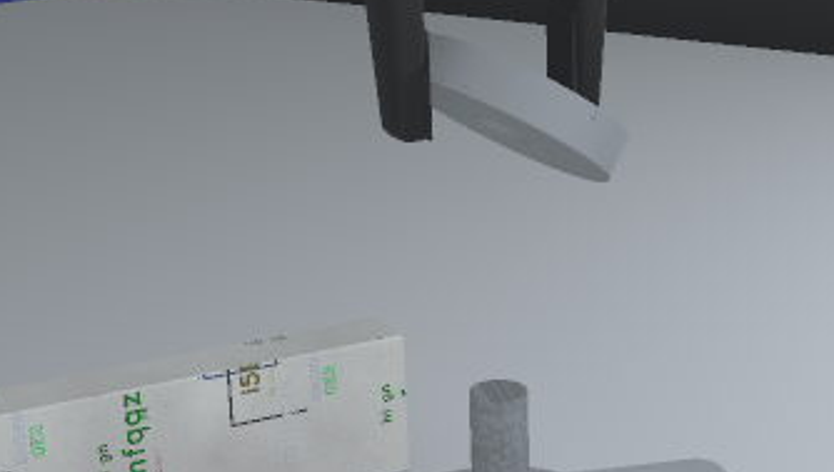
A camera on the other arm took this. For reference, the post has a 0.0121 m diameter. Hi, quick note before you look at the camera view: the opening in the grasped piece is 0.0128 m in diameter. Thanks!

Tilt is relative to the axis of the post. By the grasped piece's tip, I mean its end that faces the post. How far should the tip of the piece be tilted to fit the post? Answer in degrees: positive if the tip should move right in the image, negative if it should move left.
+27.8°
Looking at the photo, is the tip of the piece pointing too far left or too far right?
It's pointing too far left.
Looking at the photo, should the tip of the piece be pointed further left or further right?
It should be pointed further right.
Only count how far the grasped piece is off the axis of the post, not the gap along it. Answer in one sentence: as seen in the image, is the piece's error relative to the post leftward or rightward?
Its error is rightward.
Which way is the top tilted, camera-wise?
Away from the camera.
